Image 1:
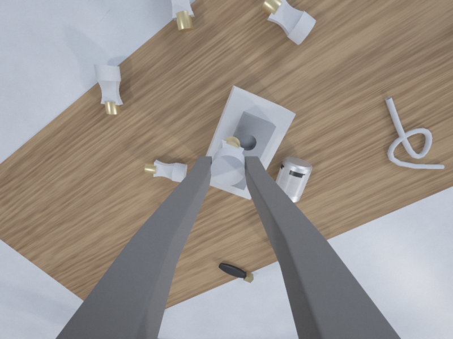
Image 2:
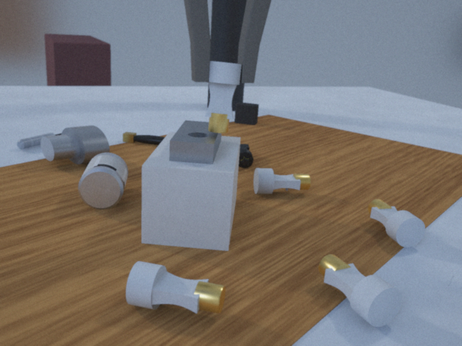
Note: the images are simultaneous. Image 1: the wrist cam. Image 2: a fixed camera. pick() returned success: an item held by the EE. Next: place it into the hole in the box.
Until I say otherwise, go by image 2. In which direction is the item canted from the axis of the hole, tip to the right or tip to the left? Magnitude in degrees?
2° left
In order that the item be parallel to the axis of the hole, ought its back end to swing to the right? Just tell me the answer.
no
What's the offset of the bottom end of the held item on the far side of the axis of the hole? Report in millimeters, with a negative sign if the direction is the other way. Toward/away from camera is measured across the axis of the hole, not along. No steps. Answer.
4
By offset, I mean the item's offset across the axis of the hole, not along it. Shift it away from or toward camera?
Toward
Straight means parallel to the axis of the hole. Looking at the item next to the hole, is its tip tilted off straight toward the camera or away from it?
Its tip is tilted off toward the camera.
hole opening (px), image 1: [248, 142]
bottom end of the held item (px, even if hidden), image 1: [231, 143]
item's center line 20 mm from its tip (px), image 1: [230, 153]
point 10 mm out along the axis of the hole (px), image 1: [249, 146]
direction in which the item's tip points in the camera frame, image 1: [0.09, -0.47, 0.88]
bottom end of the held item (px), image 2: [218, 131]
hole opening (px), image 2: [198, 134]
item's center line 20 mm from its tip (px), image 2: [220, 102]
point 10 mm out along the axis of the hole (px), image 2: [198, 120]
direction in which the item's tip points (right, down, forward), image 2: [-0.10, 0.97, 0.22]
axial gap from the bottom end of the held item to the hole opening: 2 mm
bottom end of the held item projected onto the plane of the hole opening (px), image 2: [217, 134]
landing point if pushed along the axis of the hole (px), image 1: [231, 143]
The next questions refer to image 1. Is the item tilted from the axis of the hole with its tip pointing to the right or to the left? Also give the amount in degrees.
5° right
